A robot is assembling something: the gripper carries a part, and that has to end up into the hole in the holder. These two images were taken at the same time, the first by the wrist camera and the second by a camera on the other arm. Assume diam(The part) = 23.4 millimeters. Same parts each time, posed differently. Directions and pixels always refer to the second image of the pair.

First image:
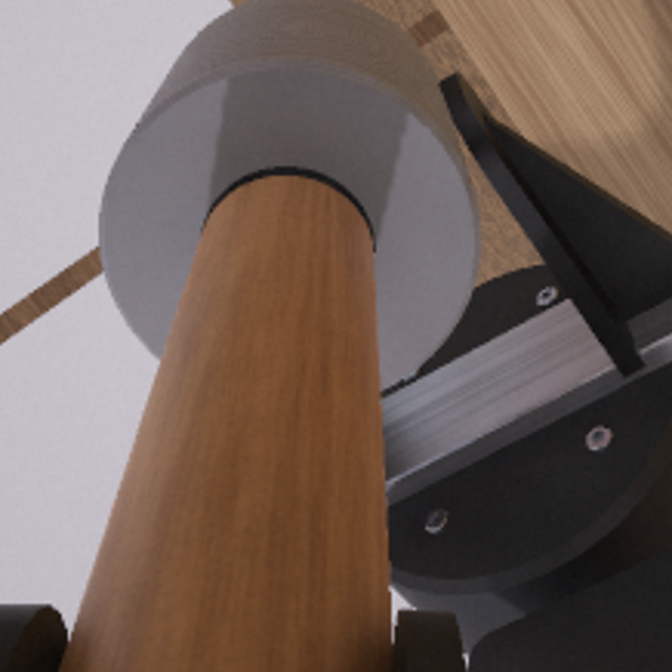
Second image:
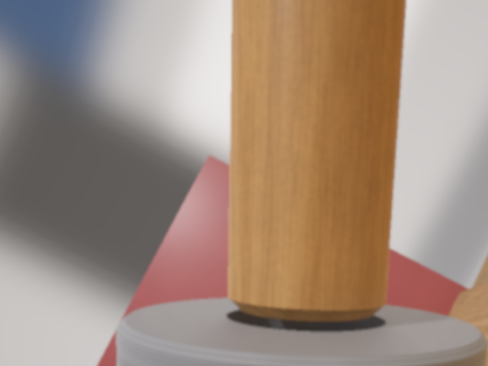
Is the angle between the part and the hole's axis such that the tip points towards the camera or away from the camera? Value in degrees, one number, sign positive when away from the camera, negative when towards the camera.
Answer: 0
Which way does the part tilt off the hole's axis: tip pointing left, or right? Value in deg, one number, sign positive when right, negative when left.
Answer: 0
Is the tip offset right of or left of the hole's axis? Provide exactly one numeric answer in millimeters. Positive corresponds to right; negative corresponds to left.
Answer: 0
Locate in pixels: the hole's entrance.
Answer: [307, 317]
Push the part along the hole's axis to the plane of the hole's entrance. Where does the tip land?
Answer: [307, 317]

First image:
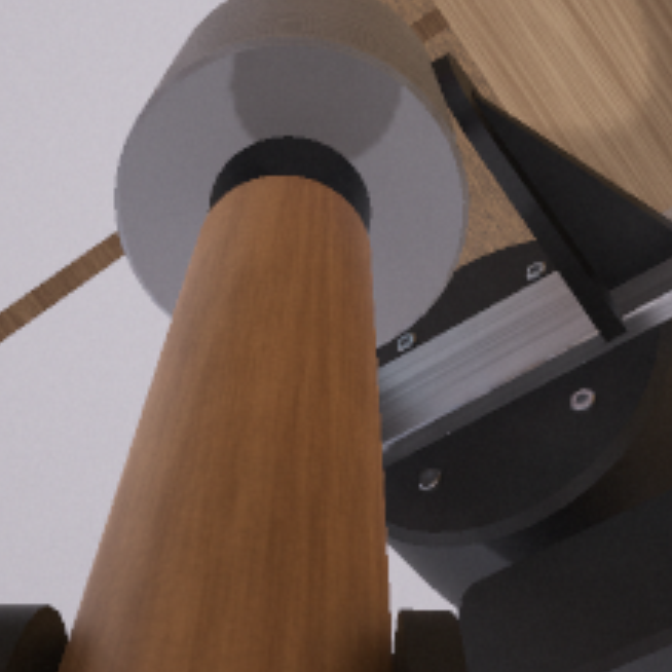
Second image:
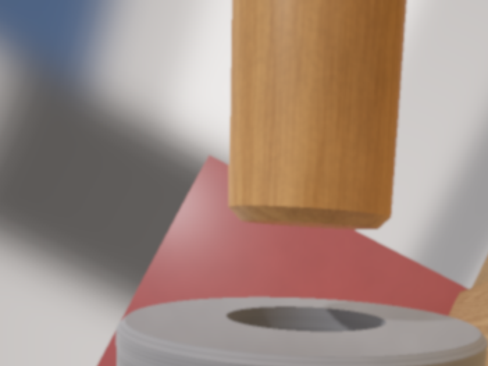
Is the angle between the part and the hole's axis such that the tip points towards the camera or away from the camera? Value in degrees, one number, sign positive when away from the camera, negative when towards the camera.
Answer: 0
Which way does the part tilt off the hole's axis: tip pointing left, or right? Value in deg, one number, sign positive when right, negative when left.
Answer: 0
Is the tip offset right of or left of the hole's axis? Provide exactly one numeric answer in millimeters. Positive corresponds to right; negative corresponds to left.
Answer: 0
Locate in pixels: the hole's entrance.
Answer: [307, 317]
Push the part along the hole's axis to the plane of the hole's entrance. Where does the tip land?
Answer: [306, 317]

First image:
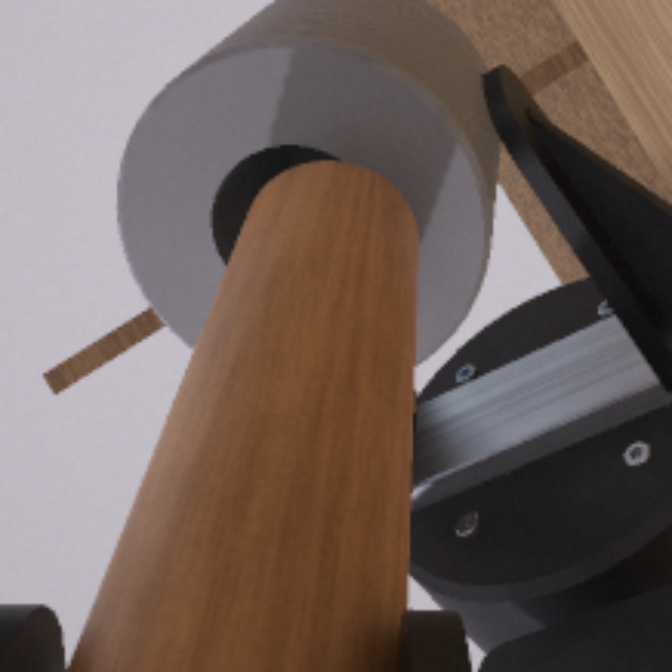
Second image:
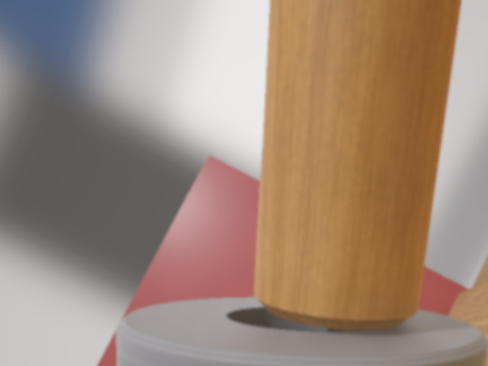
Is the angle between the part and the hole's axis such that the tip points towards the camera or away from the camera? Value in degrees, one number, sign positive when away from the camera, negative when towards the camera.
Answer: 5
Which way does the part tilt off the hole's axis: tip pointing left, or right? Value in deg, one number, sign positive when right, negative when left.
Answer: -2
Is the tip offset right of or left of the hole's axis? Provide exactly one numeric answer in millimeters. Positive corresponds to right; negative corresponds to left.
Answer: 4
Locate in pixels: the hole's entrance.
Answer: [307, 317]
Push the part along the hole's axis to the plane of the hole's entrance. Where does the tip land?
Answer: [335, 321]

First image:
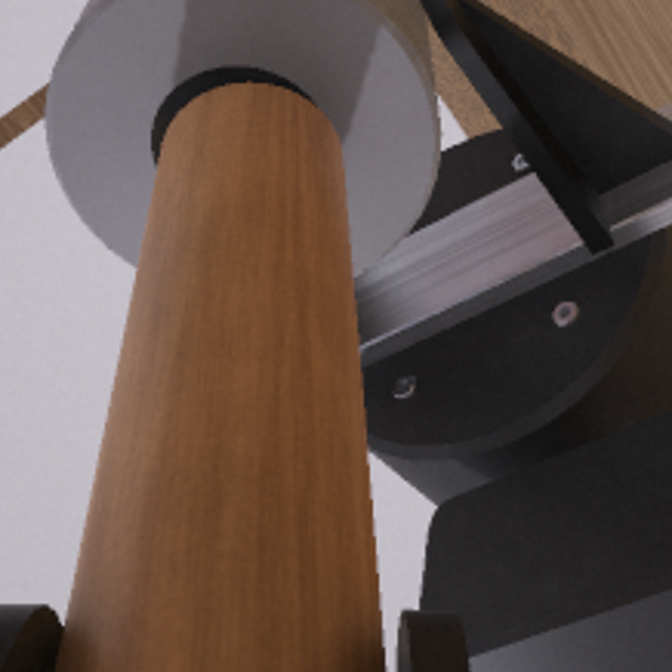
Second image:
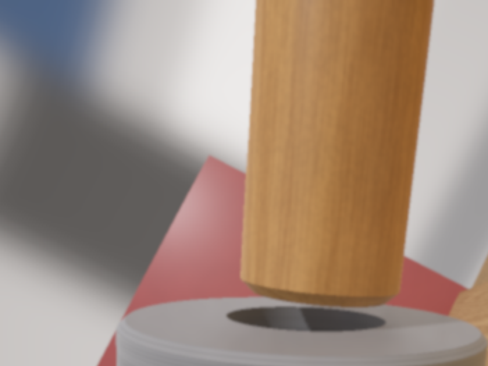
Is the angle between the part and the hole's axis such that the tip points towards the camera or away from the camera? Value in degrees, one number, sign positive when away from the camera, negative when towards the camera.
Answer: 2
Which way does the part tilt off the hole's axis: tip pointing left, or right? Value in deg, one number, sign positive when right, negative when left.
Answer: -2
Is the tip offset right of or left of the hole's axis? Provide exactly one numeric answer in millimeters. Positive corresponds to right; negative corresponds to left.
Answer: 2
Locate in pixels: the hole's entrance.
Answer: [307, 317]
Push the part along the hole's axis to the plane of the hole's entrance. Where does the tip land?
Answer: [318, 318]

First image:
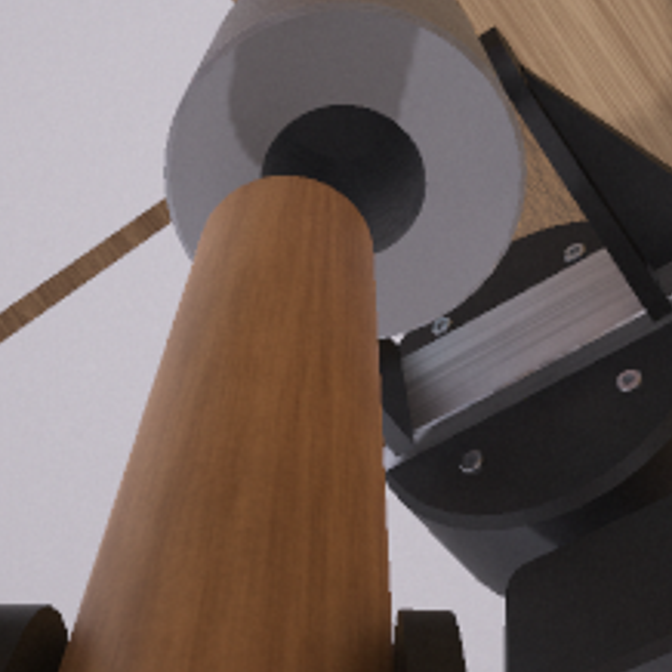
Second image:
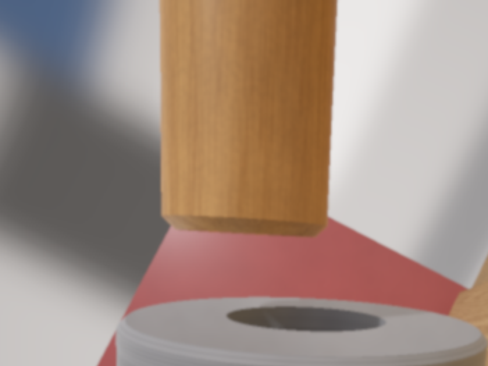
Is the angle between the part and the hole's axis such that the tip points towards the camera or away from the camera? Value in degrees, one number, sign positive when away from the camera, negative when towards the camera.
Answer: 0
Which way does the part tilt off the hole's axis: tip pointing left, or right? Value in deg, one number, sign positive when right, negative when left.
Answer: 0
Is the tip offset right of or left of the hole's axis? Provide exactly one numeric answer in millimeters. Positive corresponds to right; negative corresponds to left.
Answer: -9
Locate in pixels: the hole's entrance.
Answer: [307, 317]
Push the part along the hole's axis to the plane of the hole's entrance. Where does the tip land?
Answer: [245, 314]

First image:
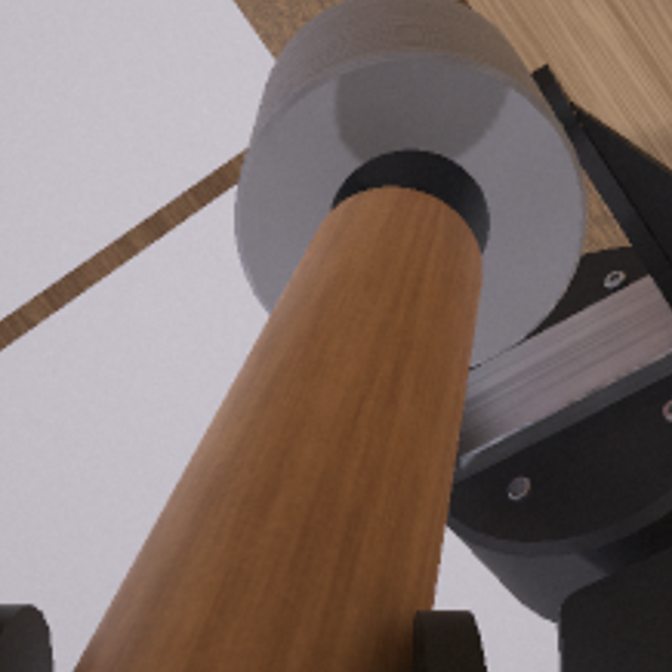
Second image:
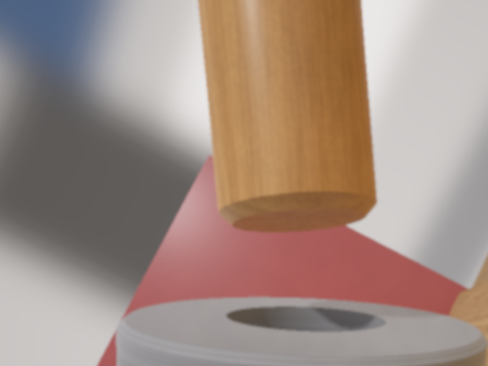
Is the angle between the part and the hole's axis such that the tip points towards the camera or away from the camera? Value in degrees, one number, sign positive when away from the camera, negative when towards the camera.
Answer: -7
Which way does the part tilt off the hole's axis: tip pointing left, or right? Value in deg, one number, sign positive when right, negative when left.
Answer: 7
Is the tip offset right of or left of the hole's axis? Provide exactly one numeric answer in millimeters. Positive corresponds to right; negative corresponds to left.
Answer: -2
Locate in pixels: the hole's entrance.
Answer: [307, 317]
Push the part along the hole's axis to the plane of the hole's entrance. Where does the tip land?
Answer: [296, 315]
